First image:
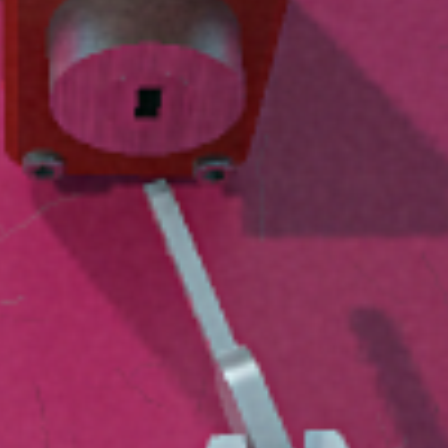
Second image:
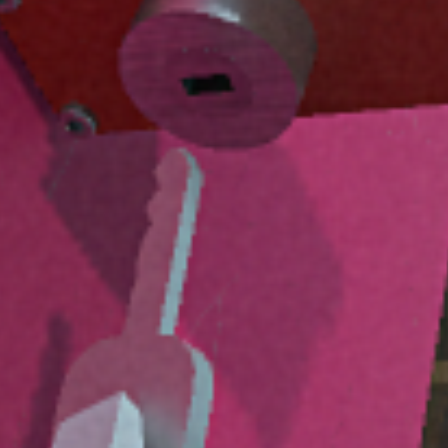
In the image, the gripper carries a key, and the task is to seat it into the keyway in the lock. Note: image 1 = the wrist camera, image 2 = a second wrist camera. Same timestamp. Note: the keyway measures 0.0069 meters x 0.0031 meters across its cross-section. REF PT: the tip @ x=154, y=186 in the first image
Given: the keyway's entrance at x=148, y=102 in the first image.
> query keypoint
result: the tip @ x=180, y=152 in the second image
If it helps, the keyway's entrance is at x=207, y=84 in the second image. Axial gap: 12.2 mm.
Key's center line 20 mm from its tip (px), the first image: x=212, y=326
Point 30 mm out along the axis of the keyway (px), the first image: x=161, y=316
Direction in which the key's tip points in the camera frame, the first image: [-0.39, -0.88, 0.28]
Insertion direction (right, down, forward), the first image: [-0.11, -0.92, 0.38]
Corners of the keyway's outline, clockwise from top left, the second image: x=179, y=78, x=226, y=73, x=235, y=90, x=188, y=95
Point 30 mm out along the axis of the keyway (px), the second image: x=136, y=259
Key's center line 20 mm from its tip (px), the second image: x=152, y=299
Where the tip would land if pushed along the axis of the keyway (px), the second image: x=208, y=84
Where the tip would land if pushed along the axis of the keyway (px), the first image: x=149, y=102
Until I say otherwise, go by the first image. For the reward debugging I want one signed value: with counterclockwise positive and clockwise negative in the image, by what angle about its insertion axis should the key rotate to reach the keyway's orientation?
-10°
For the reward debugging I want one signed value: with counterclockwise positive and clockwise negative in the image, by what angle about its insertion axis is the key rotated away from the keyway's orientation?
10°
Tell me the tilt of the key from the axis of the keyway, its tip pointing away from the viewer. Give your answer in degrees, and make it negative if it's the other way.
-3
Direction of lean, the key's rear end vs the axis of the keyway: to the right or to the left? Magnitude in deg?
17° right
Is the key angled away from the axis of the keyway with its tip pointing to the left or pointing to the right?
Left
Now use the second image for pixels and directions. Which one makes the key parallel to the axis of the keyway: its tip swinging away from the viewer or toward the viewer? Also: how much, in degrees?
14° away
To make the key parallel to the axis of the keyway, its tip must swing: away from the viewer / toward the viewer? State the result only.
Away
